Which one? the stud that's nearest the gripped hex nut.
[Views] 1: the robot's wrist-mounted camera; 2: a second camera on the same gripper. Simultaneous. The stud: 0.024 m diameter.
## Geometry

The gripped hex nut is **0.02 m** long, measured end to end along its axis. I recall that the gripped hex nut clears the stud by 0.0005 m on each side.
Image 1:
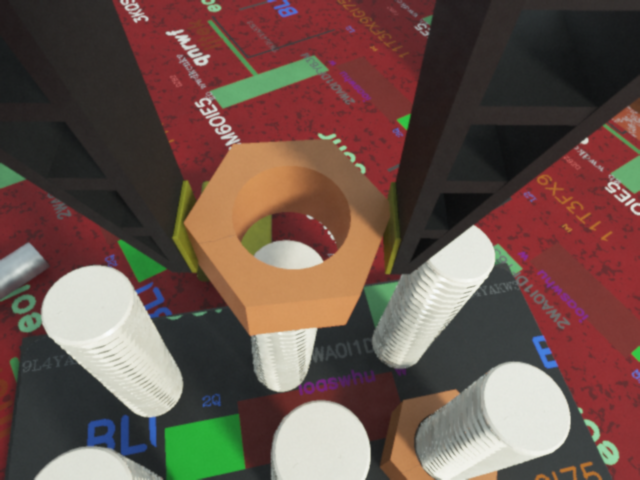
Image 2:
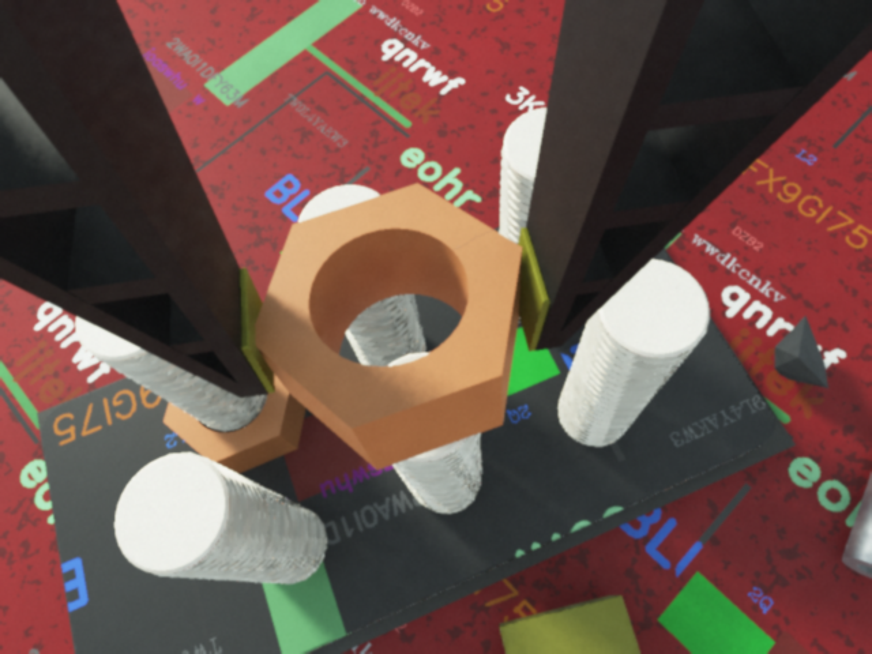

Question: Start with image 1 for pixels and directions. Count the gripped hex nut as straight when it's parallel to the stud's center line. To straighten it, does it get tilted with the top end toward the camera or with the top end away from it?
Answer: Top away

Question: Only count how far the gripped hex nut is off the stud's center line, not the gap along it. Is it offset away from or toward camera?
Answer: Toward
